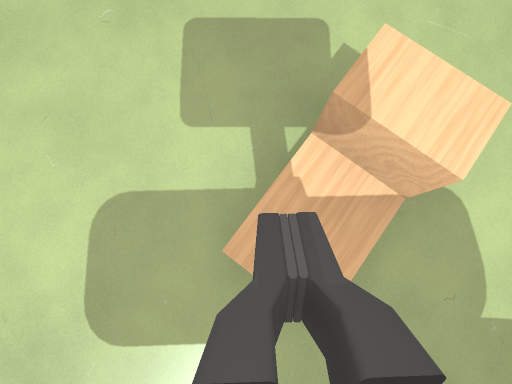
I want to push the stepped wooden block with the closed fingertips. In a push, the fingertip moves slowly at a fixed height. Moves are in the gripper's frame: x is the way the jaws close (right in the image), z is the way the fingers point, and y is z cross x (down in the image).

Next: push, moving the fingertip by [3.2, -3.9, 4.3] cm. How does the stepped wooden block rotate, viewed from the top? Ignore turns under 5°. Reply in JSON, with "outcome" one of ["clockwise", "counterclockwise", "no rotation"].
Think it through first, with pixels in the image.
The push goes from [285, 237] to [374, 58].
In the image, it goes mostly up.
The center of mass is at [362, 161]. Projected to the push's height, it's at [383, 145].
The push's line passes left of the center of mass.
Pushing up, left of the center of mass, turns it clockwise.
Answer: {"outcome": "clockwise"}

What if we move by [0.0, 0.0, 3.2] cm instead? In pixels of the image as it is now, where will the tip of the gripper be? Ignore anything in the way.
[276, 175]

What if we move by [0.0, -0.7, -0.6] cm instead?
[289, 236]

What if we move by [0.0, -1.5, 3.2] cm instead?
[277, 141]

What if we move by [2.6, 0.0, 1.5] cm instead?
[358, 202]

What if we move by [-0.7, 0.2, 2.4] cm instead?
[259, 194]
